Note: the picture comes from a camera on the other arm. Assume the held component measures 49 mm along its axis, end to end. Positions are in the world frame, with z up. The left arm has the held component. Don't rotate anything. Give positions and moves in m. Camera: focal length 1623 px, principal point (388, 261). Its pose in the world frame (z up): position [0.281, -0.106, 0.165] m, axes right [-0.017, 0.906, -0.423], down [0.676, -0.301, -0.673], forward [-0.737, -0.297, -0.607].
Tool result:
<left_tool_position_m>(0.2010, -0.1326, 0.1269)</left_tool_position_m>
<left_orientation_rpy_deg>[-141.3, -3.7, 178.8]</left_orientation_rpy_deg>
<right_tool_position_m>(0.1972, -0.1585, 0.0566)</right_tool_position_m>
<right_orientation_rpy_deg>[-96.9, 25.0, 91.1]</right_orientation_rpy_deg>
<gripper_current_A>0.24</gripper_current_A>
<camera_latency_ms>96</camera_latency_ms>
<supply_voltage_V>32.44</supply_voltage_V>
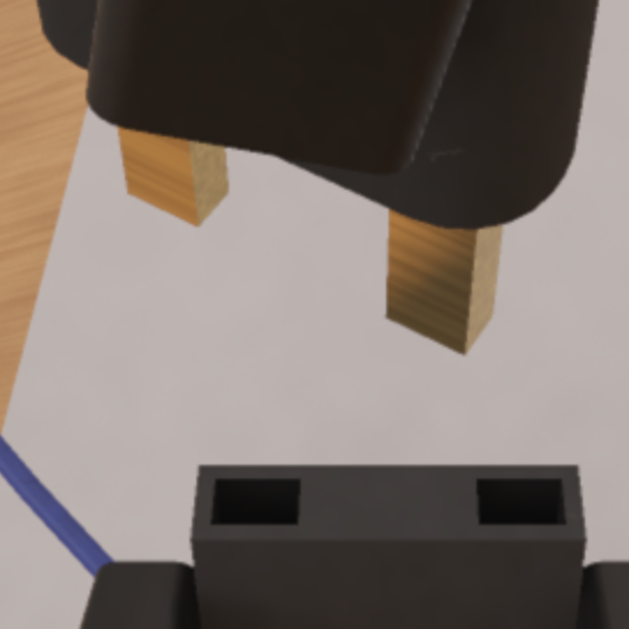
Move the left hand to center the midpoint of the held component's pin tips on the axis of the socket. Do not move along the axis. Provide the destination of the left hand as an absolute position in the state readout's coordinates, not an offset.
(0.2008, -0.1272, 0.1244)
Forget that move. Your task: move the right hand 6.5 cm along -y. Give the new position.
(0.1972, -0.2235, 0.0566)
